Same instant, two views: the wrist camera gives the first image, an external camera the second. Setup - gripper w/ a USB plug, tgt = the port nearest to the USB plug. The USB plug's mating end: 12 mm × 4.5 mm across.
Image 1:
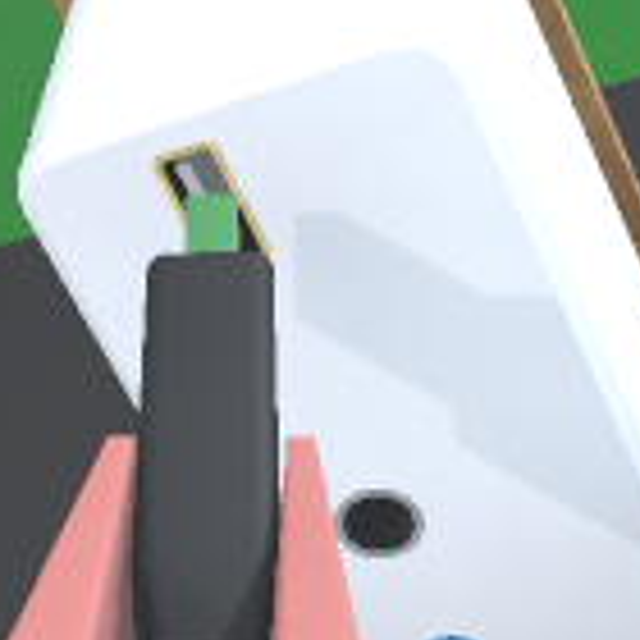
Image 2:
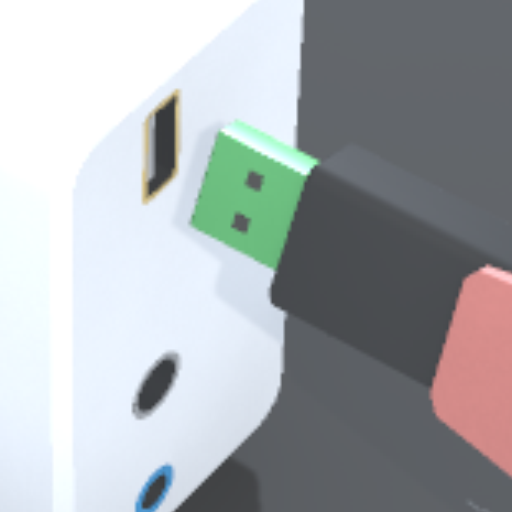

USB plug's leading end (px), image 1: (214, 250)
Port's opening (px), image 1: (212, 208)
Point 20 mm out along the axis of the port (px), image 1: (189, 346)
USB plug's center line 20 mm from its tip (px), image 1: (212, 397)
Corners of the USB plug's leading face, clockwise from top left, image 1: (185, 194), (237, 192), (241, 304), (191, 306)
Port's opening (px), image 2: (161, 147)
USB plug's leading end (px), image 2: (212, 172)
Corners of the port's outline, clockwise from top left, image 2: (148, 119), (176, 94), (174, 174), (146, 199)
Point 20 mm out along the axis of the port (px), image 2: (311, 232)
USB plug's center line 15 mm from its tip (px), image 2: (331, 234)
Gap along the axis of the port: 6.4 mm
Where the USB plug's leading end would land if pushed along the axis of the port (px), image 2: (165, 145)
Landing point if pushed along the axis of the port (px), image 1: (220, 208)
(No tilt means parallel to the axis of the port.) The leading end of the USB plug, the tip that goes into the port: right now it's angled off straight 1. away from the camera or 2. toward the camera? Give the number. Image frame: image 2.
2
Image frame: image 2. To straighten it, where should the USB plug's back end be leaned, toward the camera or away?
It should be leaned toward the camera.
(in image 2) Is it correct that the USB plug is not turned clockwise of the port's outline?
No
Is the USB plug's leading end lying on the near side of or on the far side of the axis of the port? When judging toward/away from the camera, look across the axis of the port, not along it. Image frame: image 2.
Far side
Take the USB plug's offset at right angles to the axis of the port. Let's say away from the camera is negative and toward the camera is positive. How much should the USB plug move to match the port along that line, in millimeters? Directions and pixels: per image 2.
+0.6 mm
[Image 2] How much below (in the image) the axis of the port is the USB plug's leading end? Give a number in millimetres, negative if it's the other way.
-0.4
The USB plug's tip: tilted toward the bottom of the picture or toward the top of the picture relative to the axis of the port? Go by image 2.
Down
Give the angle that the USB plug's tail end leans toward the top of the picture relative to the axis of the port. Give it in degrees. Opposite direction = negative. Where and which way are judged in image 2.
2.0
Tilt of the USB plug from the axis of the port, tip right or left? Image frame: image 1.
Left
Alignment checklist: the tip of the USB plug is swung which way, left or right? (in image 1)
left
